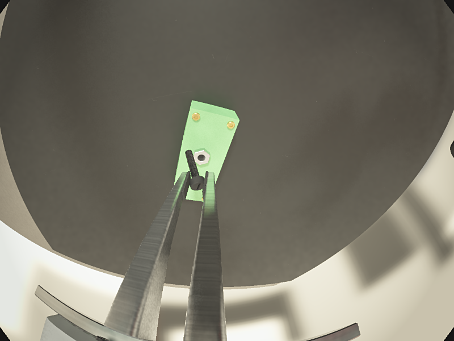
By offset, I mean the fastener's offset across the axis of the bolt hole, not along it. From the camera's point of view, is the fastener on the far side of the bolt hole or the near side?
The near side
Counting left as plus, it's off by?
10.8 mm
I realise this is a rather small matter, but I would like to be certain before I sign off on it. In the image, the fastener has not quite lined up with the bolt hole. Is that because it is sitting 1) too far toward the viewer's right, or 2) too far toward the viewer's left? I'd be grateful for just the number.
2
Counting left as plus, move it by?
-10.8 mm
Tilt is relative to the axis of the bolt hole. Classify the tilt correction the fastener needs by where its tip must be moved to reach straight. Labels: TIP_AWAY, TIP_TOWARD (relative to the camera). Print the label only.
TIP_AWAY
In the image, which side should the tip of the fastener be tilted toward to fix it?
Right
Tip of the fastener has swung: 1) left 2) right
1
